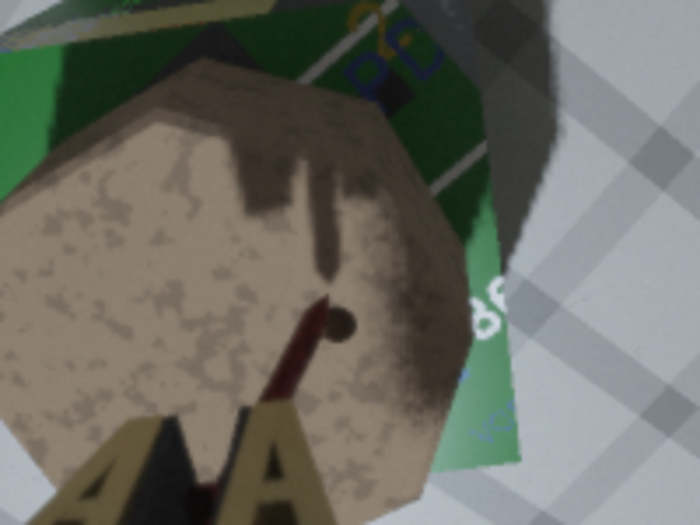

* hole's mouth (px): (336, 324)
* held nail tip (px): (327, 295)
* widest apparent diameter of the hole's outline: 41 px
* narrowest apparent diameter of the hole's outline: 36 px
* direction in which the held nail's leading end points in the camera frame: [0.21, -0.40, 0.89]
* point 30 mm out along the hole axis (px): (319, 445)
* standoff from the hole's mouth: 1.6 mm
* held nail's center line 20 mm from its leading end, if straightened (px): (314, 369)
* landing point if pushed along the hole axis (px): (328, 290)
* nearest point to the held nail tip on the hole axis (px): (335, 330)
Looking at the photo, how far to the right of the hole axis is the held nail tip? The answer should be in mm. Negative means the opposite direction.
-1.8
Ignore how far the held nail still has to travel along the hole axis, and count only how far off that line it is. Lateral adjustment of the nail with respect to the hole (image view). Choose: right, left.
Right
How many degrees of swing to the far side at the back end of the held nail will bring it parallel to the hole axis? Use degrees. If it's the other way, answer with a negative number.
-10
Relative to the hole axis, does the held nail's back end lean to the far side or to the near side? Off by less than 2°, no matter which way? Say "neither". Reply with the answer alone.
far side
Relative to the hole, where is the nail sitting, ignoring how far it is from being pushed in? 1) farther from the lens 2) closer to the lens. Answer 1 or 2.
2
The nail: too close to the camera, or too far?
Too close
